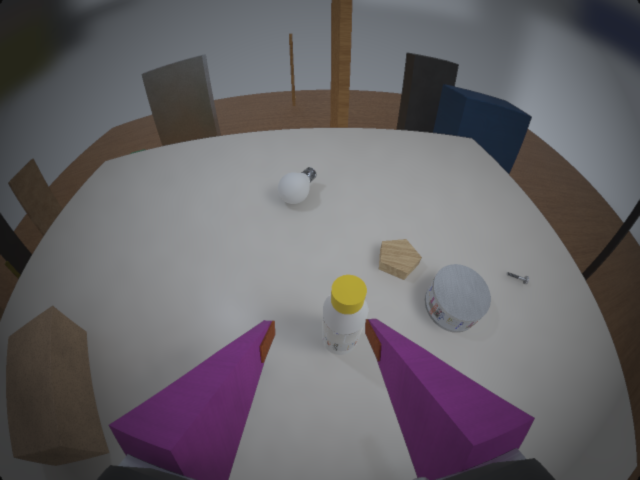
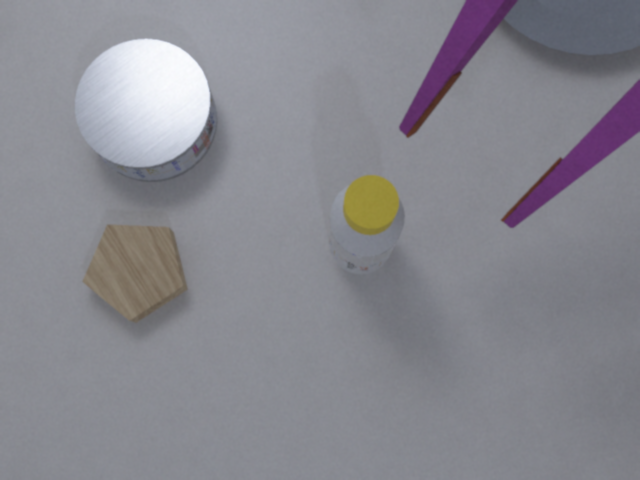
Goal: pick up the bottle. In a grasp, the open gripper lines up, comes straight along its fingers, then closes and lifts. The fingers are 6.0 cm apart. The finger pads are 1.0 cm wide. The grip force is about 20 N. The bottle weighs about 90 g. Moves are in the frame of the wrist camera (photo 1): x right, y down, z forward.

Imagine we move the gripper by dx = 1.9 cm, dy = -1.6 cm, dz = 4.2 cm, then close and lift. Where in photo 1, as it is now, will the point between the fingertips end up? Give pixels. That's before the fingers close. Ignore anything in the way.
(342, 291)

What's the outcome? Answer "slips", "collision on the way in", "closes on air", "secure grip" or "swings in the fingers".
secure grip
